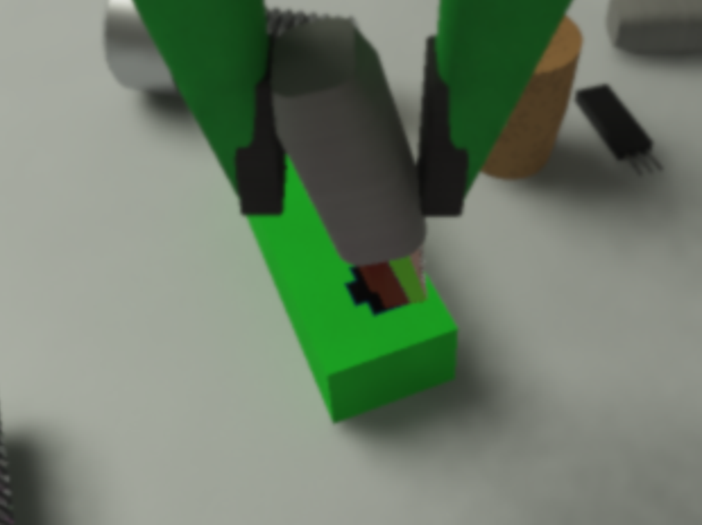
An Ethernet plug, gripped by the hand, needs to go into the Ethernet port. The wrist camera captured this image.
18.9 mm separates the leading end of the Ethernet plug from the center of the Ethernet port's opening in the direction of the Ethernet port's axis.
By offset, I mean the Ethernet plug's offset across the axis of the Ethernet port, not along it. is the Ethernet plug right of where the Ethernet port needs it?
yes
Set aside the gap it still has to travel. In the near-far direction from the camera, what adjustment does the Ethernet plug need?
Move it farther from the camera.
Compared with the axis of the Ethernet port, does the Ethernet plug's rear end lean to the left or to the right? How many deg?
13 degrees left
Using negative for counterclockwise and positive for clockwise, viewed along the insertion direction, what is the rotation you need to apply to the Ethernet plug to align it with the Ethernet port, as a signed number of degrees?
-21°
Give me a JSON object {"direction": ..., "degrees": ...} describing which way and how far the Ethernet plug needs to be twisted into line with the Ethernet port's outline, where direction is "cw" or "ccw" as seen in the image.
{"direction": "ccw", "degrees": 21}
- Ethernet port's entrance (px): (379, 285)
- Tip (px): (404, 274)
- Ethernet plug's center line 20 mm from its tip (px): (372, 196)
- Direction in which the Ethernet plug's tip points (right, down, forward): [0.27, 0.61, 0.75]
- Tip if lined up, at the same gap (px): (376, 215)
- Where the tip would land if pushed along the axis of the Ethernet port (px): (405, 343)
